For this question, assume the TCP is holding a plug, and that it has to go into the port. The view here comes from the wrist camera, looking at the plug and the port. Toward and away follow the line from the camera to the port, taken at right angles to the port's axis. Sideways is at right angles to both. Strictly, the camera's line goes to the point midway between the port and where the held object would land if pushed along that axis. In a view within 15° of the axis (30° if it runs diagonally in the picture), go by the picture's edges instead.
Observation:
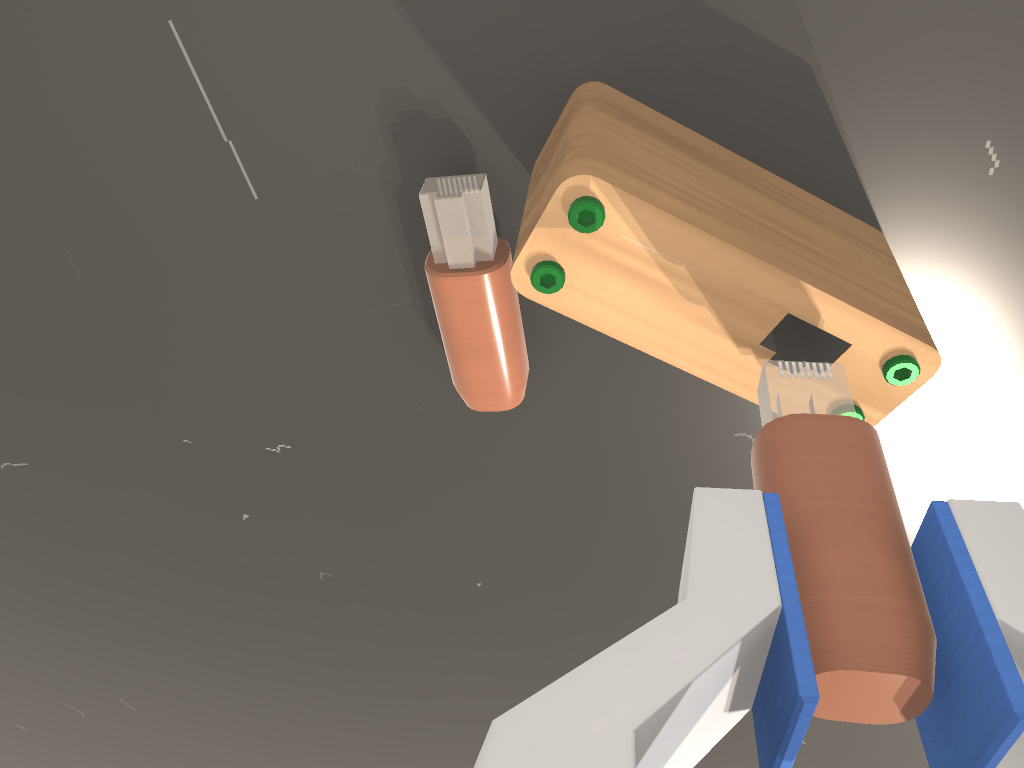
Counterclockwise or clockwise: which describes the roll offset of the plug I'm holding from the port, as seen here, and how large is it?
Counterclockwise, 28°.
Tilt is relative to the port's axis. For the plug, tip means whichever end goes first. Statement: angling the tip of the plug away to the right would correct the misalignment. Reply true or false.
false
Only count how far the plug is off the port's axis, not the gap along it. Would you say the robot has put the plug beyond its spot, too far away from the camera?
Yes
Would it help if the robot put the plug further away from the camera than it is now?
No
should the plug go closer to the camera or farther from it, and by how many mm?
closer to the camera, 2 mm
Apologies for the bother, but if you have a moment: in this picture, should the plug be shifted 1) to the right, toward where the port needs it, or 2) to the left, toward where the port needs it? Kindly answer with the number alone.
1
